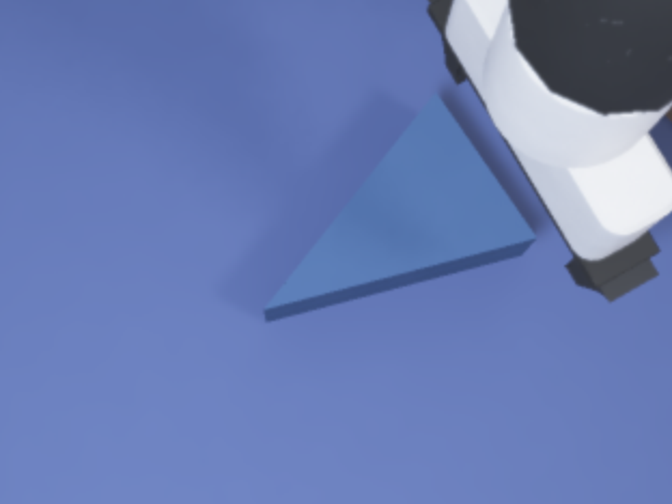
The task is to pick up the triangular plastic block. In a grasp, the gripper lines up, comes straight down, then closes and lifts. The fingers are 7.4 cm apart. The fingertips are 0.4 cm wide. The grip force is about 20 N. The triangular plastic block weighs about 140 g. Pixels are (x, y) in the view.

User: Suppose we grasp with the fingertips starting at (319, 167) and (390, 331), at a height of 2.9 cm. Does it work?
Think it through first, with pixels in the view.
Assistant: Way in: clear.
The fingers overlap it by 1.0 cm from their tips.
Width at the pads: 3.2 cm
Once gripped, the pads press on it about 20° from head-on.
Weight: about 140 g
Center of mass: (408, 222), 2.7 cm horizontally from the middle of where it's gripped
The pads can hold that.
Answer: Yes
